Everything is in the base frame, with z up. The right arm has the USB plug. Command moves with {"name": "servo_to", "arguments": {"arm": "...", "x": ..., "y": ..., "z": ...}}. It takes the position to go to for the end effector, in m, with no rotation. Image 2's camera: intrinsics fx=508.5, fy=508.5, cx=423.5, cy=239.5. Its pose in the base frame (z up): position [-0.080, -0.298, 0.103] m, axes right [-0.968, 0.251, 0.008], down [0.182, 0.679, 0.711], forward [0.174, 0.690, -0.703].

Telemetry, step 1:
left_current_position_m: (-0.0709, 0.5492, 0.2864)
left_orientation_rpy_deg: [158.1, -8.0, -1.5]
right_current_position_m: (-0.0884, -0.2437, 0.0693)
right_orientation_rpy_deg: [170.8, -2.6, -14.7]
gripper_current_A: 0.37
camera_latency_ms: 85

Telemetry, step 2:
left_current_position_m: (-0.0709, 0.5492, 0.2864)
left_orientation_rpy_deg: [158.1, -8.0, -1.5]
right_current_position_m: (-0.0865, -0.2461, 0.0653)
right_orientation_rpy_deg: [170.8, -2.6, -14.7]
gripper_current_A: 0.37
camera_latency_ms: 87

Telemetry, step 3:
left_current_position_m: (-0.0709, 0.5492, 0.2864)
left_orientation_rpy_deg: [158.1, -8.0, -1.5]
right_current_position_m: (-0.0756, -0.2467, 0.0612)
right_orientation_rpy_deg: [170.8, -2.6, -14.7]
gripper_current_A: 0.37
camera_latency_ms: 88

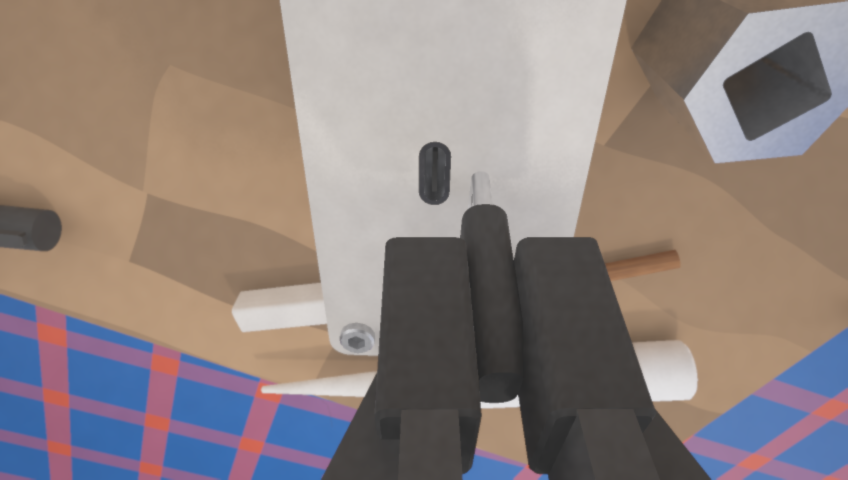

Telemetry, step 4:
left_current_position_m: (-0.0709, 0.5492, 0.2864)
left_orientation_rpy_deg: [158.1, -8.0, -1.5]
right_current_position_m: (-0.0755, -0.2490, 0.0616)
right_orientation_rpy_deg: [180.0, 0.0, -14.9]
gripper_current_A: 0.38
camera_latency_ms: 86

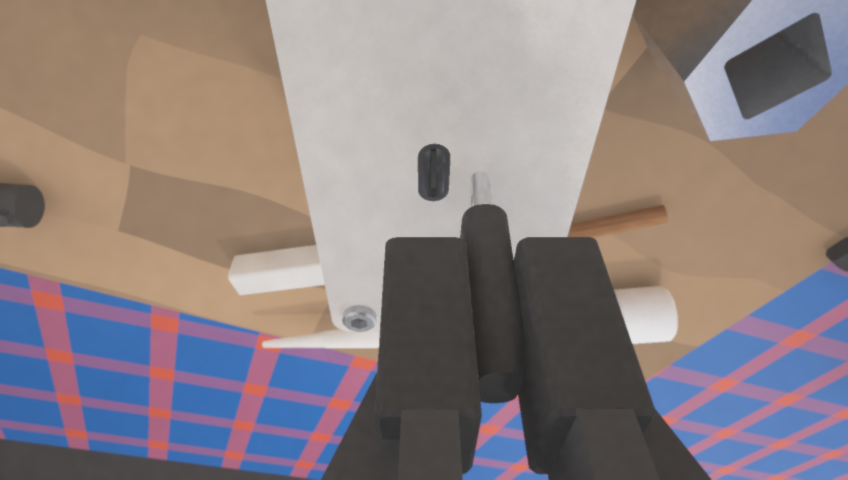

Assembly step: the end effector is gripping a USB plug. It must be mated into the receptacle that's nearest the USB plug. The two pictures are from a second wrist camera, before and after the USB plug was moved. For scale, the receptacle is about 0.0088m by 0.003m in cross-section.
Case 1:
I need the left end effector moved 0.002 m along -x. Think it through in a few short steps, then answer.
Now at (-0.0709, 0.5492, 0.2864)
Move by (-0.0020, 0.0000, 0.0000)
x: -0.0709 - 0.0020 = -0.0729
y: 0.5492 + 0.0000 = 0.5492
z: 0.2864 + 0.0000 = 0.2864
Answer: {"name": "servo_to", "arguments": {"arm": "left", "x": -0.0729, "y": 0.5492, "z": 0.2864}}
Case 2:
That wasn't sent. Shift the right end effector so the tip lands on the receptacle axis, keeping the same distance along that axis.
{"name": "servo_to", "arguments": {"arm": "right", "x": -0.0697, "y": -0.2516, "z": 0.0616}}
